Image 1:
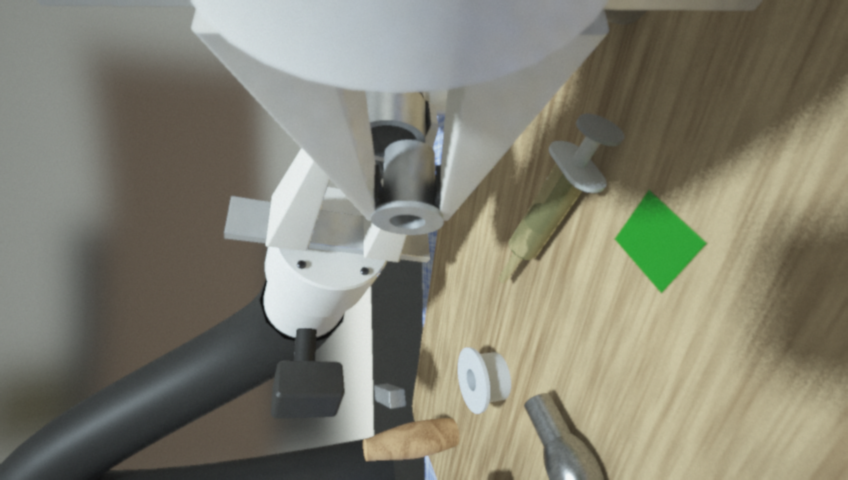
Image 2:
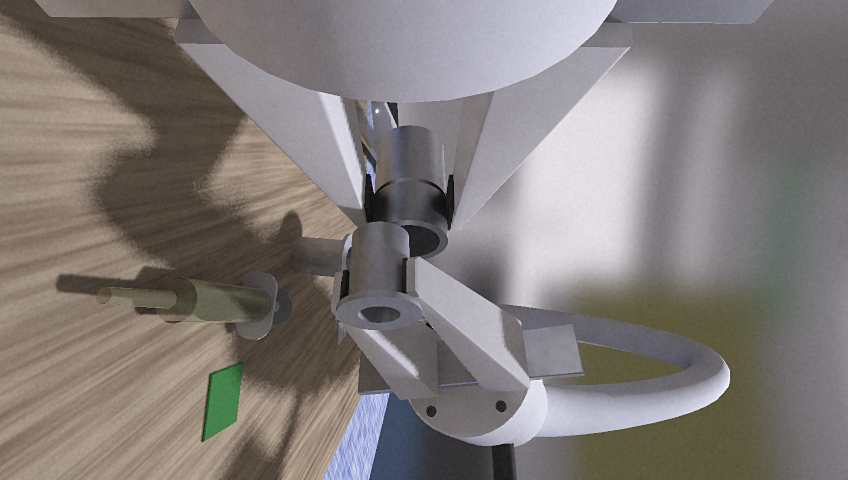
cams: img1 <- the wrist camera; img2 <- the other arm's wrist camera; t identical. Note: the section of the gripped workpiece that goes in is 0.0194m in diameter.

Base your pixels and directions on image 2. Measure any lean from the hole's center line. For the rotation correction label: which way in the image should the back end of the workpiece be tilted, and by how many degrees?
Left, 2°
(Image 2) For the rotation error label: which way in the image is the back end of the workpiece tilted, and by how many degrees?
Right, 2°
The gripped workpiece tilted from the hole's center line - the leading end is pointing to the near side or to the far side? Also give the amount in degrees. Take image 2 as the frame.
Far side, 1°
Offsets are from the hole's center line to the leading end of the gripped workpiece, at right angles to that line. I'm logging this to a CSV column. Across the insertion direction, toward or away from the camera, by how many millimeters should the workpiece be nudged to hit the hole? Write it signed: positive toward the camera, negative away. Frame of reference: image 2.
-3.1
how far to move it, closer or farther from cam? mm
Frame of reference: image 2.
farther, 3.1 mm
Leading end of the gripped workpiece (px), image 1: (410, 154)
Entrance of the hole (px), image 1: (388, 142)
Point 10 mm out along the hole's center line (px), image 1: (388, 166)
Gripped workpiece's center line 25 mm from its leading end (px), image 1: (407, 213)
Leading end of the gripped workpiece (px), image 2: (380, 237)
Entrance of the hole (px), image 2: (409, 242)
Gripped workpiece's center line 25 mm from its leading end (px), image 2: (379, 305)
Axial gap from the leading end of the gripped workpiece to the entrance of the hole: 0.7 mm
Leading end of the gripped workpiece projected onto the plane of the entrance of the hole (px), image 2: (380, 236)
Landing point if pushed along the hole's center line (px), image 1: (410, 153)
